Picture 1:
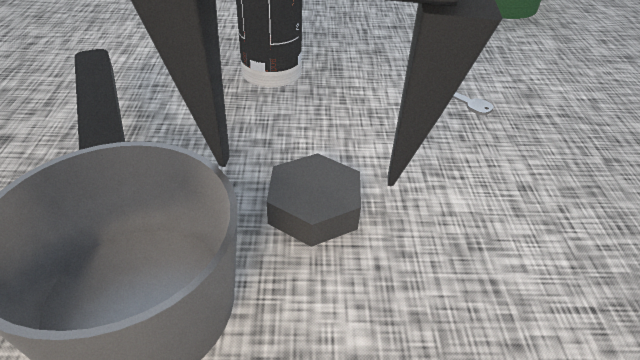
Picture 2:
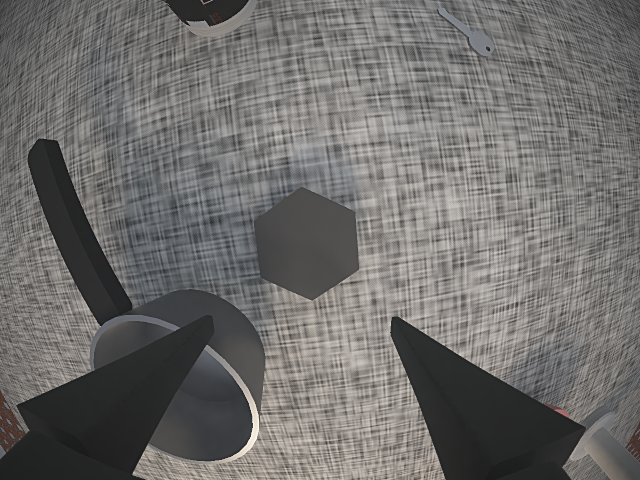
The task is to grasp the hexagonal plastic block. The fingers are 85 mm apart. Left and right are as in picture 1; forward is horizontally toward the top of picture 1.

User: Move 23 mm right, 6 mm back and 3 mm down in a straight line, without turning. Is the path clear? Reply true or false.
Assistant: true
